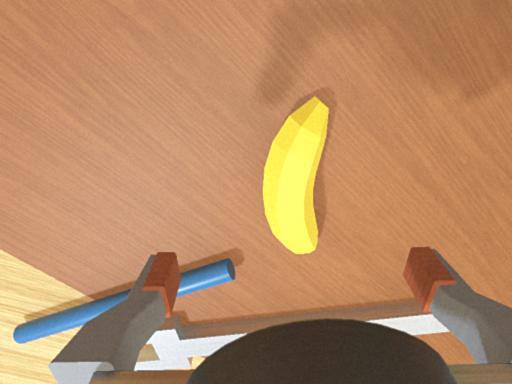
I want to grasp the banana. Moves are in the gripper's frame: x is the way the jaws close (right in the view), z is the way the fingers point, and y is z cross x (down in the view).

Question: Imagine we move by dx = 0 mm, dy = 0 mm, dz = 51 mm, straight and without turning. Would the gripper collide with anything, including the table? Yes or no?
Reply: No

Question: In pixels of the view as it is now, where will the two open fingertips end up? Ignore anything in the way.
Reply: [198, 202] and [366, 198]

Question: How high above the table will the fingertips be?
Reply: 34 mm

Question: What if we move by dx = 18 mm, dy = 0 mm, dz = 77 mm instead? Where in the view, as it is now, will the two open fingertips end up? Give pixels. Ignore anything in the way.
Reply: [233, 180] and [381, 176]

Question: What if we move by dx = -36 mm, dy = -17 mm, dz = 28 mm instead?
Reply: [109, 199] and [310, 195]

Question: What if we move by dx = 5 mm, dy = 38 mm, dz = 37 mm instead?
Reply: [210, 269] and [371, 266]

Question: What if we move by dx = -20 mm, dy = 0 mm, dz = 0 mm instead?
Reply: [131, 267] and [358, 262]

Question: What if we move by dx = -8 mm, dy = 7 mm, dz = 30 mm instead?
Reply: [178, 235] and [361, 231]

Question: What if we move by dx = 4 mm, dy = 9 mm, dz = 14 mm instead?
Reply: [197, 258] and [398, 254]

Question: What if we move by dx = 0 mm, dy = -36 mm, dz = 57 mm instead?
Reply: [192, 136] and [373, 132]
